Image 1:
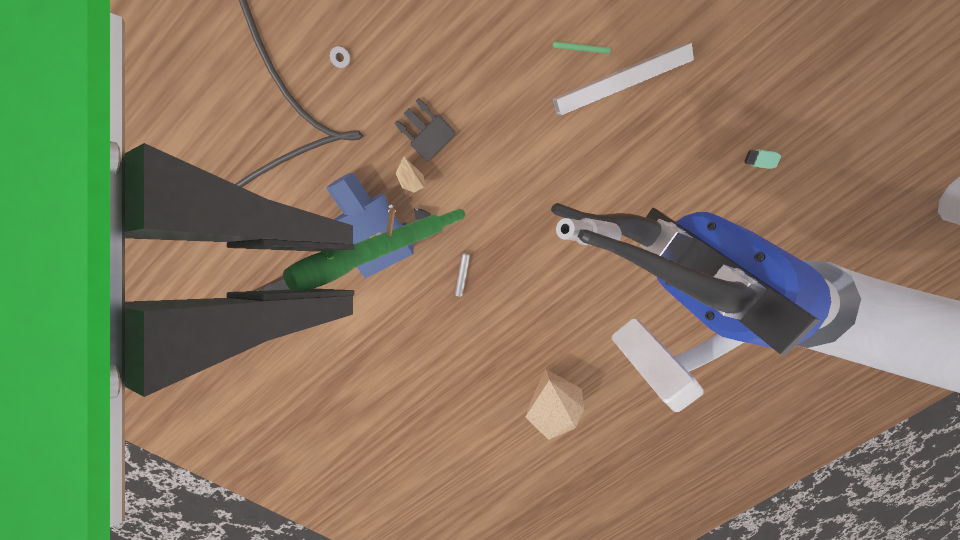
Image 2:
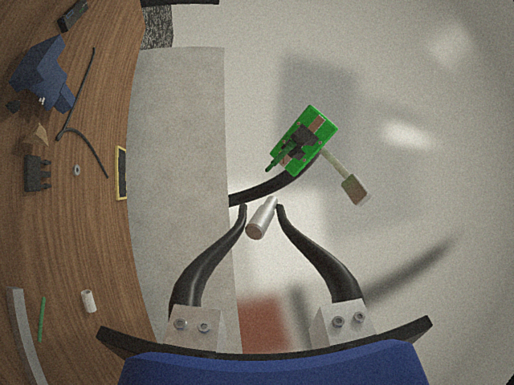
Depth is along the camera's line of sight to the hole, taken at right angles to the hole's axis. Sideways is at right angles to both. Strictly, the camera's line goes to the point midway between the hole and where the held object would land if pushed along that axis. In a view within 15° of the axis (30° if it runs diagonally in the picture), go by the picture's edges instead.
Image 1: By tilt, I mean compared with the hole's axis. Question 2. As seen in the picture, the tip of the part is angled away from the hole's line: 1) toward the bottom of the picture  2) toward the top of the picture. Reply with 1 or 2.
2
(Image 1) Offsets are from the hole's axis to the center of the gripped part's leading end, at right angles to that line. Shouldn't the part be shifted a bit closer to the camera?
Yes
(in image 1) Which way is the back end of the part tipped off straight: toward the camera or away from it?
The back end is tipped toward the camera.
